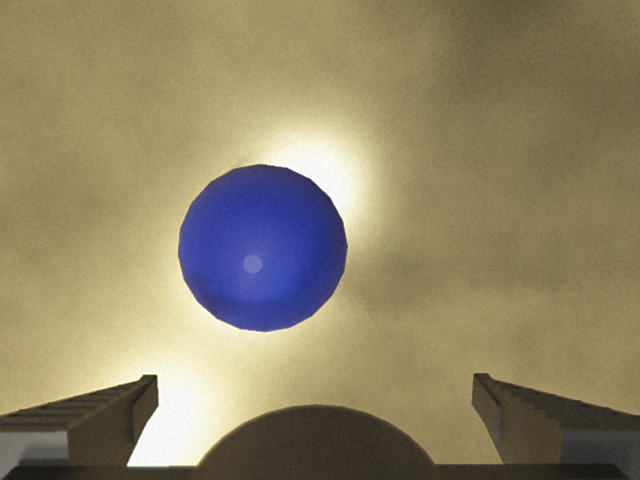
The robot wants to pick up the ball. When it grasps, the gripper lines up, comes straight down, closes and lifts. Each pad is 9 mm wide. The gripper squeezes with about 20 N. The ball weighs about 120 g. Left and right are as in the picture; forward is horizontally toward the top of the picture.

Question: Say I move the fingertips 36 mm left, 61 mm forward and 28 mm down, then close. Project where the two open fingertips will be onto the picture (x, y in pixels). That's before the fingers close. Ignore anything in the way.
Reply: (82, 203) and (360, 203)

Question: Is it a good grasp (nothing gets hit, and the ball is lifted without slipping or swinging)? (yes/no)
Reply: no
